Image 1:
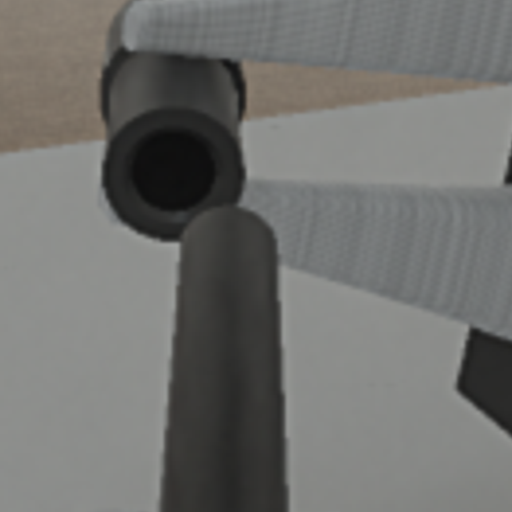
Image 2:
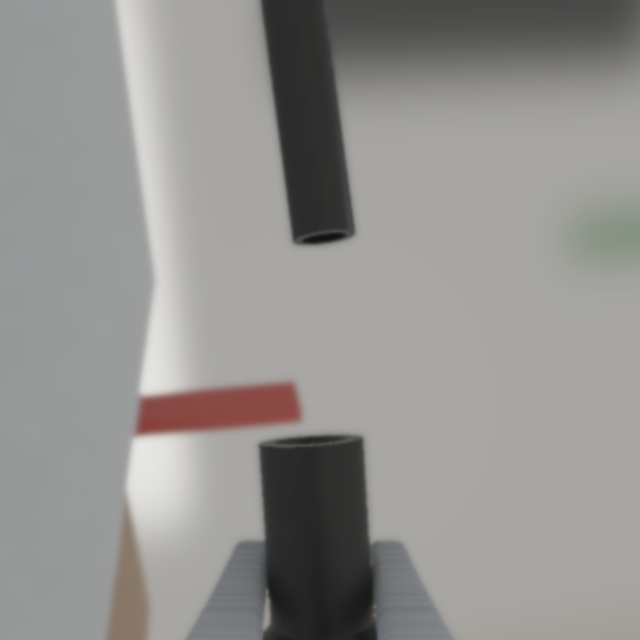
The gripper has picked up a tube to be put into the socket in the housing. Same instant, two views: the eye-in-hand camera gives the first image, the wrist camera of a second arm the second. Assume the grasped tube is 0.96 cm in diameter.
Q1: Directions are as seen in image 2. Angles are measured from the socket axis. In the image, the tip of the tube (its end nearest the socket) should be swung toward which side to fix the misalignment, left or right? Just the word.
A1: left
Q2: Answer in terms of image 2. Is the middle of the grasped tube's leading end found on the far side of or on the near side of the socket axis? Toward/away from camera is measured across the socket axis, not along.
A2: Near side
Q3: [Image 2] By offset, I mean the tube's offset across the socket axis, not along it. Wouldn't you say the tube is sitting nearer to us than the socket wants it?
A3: Yes
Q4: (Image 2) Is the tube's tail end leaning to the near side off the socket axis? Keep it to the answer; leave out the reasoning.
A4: No
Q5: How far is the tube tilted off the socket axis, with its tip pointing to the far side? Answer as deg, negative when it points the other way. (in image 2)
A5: -2
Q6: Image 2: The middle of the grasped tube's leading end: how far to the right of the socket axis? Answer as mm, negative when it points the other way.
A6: +3.9
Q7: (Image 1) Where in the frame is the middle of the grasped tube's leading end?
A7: [229, 250]
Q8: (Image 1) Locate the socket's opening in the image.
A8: [173, 175]
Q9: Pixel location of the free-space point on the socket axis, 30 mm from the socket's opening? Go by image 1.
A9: [174, 278]
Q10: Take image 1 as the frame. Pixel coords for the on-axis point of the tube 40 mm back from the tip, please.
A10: [224, 484]
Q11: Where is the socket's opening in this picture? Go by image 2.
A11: [311, 439]
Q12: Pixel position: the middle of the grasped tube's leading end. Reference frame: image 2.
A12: [324, 238]
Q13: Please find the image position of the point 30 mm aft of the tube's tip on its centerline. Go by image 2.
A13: [297, 34]
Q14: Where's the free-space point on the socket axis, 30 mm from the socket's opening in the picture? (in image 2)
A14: [298, 246]
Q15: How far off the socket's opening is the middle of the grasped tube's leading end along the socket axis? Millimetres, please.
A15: 30.2 mm
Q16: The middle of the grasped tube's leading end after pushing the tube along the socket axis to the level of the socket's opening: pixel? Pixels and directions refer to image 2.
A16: [336, 441]
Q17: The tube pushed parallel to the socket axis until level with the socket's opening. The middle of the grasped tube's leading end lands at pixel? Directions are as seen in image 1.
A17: [219, 150]
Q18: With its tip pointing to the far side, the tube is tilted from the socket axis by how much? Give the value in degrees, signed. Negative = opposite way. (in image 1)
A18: -4
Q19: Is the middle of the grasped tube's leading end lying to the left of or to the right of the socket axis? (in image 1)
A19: Right
